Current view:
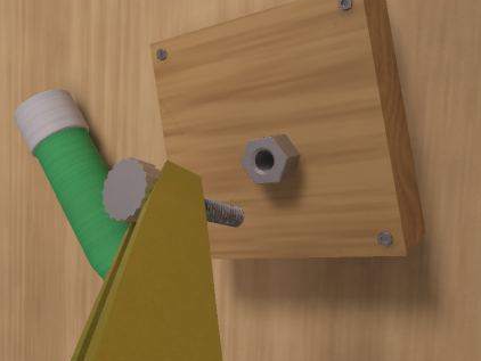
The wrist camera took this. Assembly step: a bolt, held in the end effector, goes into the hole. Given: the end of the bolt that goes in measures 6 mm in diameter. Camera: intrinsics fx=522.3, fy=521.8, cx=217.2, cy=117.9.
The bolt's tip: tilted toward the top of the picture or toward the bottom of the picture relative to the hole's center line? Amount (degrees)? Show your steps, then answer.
Tip at (236, 217)
30 mm back along its center line: (166, 199)
If it were straight, that would be at (174, 242)
The difference has a component of 43.7 px toward the top of the picture
At about 4.19 px/mm, that's 43.7 / 4.19 = 10.4 mm
Its back end leans asin(10.4 / 30) = 20° that way, so its tip points toward the bottom of the picture
So: down, 20°
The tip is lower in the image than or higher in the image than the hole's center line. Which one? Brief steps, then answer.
Tip at (236, 217), hole at (263, 161)
Gap along the axis ≈ 23.5 mm
Pushed straight in, it lands at (271, 202)
Its miss has a component of 42.5 px toward the bottom of the picture
Scale that way ≈ 3.09 px/mm
Offset = 42.5 / 3.09 = 13.8 mm
So: lower
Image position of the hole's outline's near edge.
(272, 157)
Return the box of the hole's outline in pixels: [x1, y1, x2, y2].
[253, 150, 272, 171]
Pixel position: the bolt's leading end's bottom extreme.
(237, 227)
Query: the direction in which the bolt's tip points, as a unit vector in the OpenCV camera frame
[0.60, 0.29, 0.75]
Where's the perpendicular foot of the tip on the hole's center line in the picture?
(226, 169)
